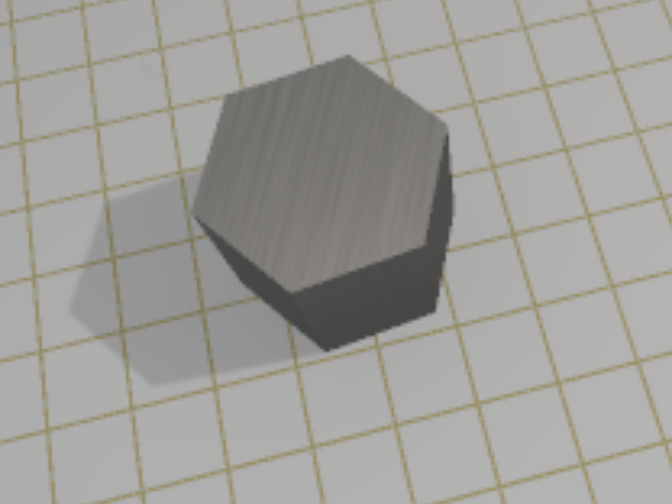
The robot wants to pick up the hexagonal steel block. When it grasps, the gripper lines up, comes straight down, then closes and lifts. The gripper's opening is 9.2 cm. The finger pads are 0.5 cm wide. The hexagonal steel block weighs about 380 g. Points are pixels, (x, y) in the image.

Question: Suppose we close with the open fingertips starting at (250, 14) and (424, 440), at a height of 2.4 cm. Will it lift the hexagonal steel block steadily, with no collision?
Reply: Yes.
